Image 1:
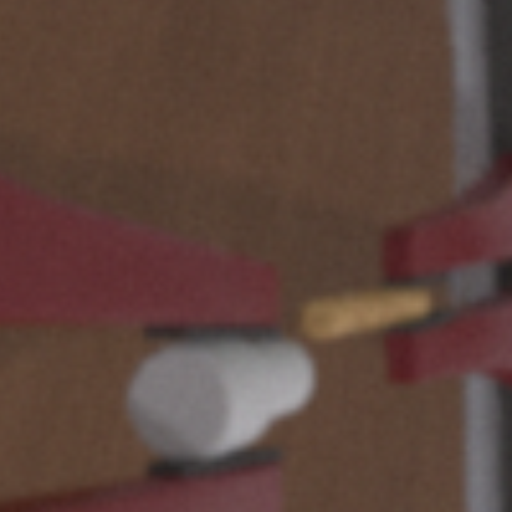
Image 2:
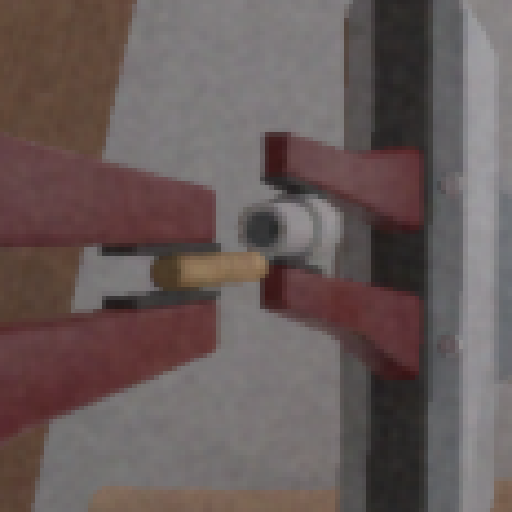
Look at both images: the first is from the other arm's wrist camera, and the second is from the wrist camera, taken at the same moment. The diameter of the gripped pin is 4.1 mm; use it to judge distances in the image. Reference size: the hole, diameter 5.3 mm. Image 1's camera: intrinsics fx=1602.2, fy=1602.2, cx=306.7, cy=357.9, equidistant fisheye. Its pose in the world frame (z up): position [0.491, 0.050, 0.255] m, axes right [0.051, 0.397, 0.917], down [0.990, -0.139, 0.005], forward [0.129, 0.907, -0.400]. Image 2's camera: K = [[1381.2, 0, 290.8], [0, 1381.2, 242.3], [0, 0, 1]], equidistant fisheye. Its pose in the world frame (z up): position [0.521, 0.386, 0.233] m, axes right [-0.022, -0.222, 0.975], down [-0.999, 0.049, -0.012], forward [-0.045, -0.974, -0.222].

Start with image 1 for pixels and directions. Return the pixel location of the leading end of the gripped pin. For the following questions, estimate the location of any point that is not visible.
(316, 319)
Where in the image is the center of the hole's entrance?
(279, 375)
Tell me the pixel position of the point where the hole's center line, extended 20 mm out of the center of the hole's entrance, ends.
(344, 356)
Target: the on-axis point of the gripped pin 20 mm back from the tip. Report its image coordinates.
(378, 308)
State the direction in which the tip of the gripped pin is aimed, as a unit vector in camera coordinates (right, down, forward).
[-0.37, 0.09, -0.92]
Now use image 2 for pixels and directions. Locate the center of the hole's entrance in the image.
(262, 229)
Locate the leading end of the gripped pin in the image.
(252, 266)
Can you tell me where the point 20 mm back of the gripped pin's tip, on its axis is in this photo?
(206, 270)
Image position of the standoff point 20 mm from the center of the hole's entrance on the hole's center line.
(217, 229)
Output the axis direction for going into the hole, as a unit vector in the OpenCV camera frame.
[0.26, -0.01, 0.96]
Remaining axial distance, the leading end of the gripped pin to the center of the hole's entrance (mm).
8.4 mm
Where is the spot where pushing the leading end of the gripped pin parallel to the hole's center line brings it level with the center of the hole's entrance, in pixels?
(270, 265)
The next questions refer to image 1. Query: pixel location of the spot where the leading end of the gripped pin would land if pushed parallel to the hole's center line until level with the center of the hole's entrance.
(287, 326)
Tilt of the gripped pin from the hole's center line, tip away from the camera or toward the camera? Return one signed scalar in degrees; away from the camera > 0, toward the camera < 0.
1
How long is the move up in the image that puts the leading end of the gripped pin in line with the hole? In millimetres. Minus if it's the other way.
-4.7
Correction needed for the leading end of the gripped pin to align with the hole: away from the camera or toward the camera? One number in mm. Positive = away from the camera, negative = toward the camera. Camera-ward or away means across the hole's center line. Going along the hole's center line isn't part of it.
2.2
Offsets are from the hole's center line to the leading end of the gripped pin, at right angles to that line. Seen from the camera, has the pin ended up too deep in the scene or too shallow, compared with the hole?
Too shallow
